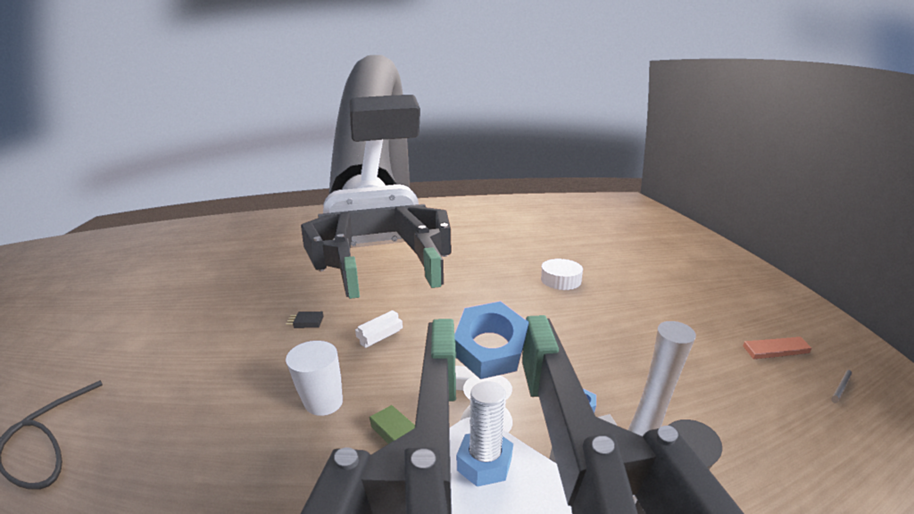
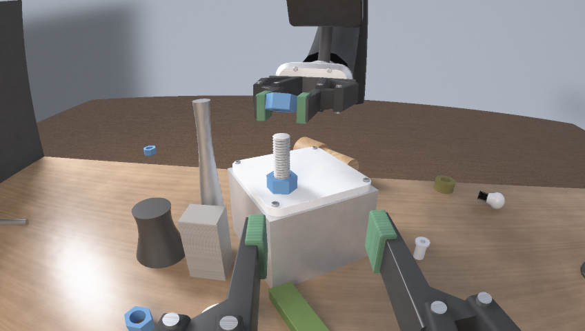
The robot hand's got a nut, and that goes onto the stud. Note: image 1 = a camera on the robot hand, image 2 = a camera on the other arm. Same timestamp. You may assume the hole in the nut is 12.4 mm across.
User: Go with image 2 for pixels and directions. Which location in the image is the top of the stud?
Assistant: x=281, y=135
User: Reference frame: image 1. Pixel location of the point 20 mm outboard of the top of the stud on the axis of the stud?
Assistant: x=490, y=342
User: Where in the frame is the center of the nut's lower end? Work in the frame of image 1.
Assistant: x=489, y=349
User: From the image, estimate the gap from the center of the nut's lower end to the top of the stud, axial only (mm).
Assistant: 17.3
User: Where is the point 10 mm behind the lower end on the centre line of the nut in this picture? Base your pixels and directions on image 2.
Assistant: x=282, y=95
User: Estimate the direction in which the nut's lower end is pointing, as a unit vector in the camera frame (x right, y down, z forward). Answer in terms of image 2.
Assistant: [-0.10, 0.99, 0.07]
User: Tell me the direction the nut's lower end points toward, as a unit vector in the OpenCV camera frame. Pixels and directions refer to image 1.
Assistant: [0.01, 0.72, 0.69]
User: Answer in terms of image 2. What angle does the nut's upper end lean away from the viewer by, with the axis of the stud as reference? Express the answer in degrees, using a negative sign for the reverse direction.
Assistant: 20
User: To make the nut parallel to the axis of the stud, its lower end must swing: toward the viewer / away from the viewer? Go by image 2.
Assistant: Away
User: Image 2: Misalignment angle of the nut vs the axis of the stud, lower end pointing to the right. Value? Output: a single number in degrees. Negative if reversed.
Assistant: -6
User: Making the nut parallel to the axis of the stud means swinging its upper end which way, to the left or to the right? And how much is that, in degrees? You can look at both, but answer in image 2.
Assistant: 6° left
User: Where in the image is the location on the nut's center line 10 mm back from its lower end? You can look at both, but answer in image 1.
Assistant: x=491, y=330
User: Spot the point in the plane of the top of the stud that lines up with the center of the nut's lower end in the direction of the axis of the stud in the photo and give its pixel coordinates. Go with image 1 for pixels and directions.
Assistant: x=488, y=392
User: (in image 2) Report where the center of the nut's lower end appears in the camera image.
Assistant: x=281, y=110
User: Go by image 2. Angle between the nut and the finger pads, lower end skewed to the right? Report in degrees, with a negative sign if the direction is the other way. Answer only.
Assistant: -1
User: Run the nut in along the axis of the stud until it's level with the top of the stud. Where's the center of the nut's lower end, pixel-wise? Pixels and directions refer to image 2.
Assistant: x=281, y=135
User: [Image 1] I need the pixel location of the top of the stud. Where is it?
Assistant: x=488, y=391
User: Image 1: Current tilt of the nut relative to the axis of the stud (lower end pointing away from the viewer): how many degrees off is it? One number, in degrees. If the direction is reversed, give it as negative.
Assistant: 21
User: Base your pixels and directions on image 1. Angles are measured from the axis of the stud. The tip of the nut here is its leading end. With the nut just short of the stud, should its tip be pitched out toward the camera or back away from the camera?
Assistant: Out toward the camera
